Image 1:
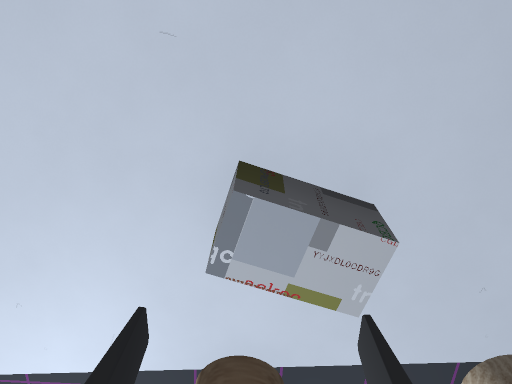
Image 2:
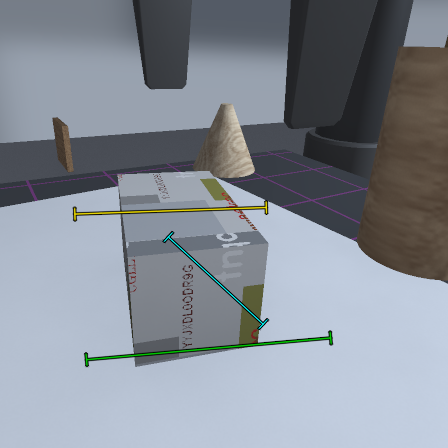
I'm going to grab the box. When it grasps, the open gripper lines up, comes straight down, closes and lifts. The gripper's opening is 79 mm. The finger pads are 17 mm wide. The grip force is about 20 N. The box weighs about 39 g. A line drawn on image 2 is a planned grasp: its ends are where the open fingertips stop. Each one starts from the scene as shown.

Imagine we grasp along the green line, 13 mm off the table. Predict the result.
It slips out as the fingers close.

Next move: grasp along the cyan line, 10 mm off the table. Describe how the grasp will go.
A finger hits the box on the way in.
